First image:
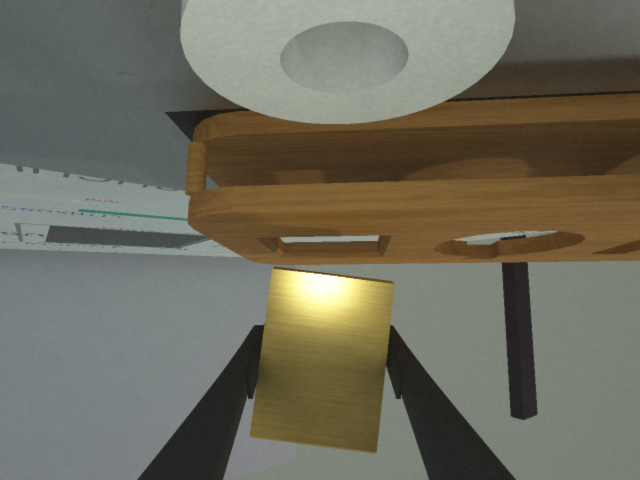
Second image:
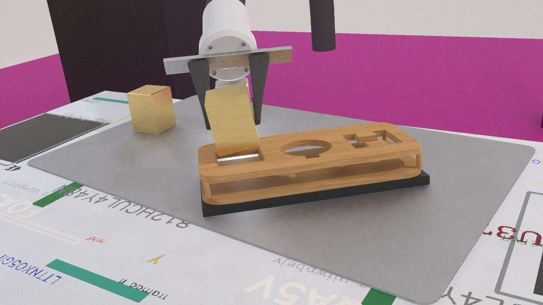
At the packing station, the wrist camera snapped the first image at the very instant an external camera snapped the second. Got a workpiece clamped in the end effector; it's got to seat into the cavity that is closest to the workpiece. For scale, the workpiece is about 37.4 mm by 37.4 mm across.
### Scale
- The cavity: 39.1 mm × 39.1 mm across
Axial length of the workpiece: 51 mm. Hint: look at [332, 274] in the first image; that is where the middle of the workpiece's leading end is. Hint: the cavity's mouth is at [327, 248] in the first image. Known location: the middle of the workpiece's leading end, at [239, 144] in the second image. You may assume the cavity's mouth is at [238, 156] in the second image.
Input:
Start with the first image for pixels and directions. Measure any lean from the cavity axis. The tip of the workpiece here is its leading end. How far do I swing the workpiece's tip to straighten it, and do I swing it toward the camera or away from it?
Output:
6°, away from the camera

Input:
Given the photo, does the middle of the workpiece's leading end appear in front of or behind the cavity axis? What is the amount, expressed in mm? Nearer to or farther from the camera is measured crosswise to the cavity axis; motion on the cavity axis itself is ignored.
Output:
In front, 4.7 mm

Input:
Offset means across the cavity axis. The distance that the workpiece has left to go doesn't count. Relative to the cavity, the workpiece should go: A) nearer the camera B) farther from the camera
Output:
B

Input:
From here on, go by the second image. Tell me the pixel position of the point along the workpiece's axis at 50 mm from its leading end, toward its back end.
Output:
[225, 93]

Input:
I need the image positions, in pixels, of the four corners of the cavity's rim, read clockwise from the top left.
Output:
[216, 152], [257, 147], [262, 160], [218, 166]

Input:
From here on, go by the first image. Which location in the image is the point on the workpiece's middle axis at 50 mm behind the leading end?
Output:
[314, 421]

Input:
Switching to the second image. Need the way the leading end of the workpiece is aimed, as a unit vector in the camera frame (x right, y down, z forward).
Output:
[0.21, 0.89, 0.41]

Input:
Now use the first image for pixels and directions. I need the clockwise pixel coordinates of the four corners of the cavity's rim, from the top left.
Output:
[262, 238], [385, 236], [378, 256], [283, 257]

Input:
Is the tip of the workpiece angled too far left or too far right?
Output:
Too far right

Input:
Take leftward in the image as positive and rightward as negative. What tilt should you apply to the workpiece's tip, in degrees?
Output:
7°

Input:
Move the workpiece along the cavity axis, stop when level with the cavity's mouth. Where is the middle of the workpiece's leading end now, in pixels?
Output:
[331, 246]

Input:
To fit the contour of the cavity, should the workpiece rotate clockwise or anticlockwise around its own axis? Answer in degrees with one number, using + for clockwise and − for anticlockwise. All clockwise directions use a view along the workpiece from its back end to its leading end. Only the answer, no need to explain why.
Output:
-5

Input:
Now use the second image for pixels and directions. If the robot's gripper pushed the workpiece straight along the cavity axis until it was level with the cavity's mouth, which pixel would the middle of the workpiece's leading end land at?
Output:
[240, 154]

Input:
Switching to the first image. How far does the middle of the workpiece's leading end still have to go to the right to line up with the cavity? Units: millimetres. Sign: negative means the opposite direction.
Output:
-1.6

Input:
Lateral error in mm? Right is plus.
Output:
1.6 mm

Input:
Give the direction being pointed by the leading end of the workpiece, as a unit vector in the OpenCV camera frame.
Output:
[0.12, -0.99, 0.09]

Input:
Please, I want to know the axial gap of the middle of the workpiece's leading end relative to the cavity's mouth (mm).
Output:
9.9 mm

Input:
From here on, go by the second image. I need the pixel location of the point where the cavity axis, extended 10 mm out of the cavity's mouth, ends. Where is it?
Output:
[237, 145]

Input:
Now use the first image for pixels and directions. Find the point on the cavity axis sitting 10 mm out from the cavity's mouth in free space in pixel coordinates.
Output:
[327, 275]
